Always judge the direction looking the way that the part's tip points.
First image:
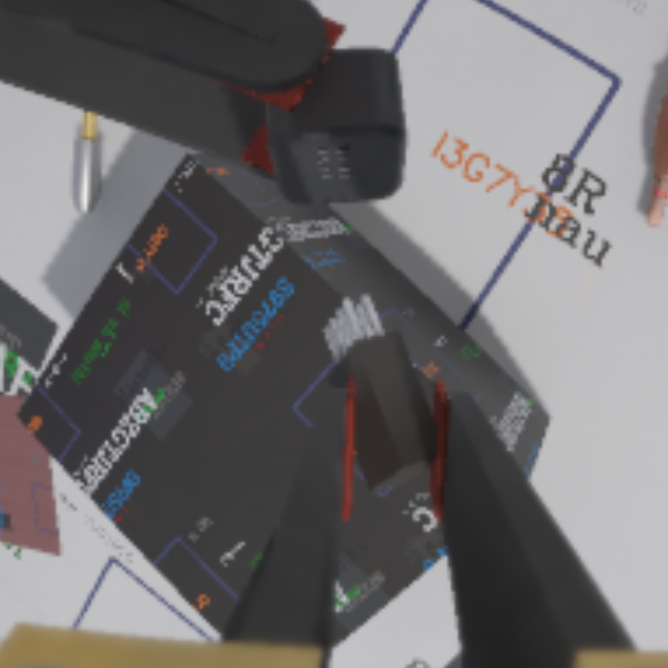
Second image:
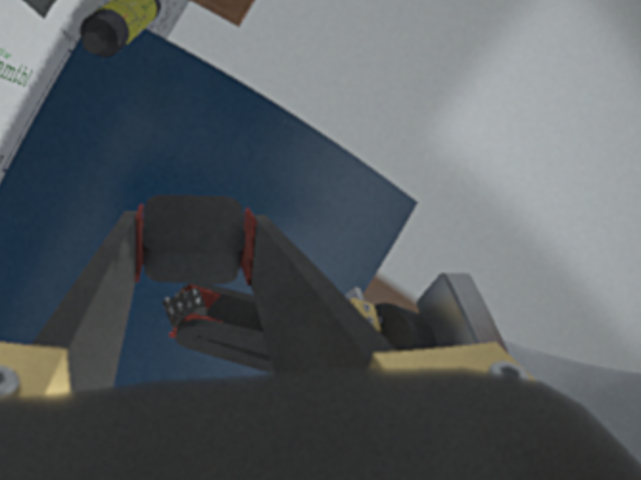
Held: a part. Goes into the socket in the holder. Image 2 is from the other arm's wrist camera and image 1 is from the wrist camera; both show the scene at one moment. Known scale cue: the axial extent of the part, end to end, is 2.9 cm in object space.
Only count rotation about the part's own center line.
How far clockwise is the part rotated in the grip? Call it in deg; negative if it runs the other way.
20
